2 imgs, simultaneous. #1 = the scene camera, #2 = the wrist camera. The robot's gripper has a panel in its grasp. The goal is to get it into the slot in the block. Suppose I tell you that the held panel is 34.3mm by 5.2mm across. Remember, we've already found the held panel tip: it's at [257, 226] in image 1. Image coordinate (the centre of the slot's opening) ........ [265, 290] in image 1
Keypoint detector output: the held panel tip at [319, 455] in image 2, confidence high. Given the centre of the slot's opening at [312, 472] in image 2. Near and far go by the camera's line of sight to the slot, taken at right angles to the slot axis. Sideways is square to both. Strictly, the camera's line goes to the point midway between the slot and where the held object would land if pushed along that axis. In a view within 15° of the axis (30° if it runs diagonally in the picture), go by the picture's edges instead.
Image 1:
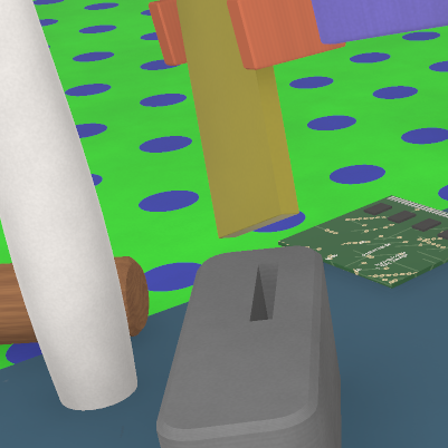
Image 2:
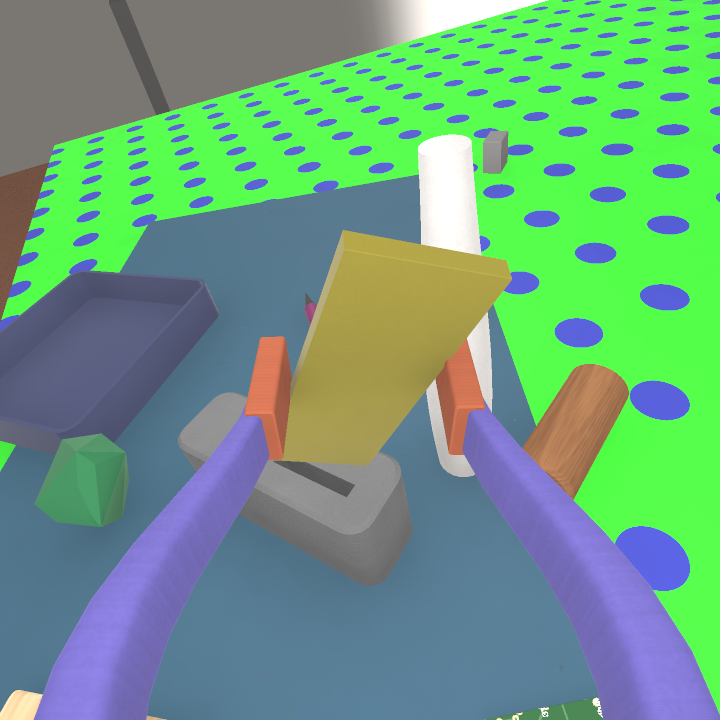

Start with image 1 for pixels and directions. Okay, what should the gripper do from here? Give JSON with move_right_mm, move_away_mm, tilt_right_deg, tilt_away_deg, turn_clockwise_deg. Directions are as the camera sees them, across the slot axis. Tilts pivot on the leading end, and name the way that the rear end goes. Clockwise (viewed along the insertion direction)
{"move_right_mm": -1.0, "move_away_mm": -7.5, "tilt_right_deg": 0, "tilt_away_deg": -29, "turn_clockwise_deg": 37}

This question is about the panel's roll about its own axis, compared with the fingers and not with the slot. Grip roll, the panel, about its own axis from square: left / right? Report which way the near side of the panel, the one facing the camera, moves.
right
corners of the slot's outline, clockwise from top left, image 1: [258, 264], [278, 262], [272, 319], [249, 321]
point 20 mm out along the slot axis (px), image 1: [252, 220]
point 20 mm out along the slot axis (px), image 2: [298, 439]
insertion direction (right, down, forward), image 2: [0.17, 0.72, 0.67]
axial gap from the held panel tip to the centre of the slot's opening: 15.2 mm
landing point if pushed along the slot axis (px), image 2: [328, 480]
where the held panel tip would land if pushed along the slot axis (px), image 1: [266, 278]

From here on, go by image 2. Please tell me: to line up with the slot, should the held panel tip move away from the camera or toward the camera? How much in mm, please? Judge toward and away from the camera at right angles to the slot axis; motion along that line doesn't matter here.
6.1 mm away

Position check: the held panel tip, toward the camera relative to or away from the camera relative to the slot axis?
toward

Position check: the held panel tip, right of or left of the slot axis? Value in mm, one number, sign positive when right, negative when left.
4.4

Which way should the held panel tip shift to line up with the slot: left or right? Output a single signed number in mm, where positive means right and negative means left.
-4.4
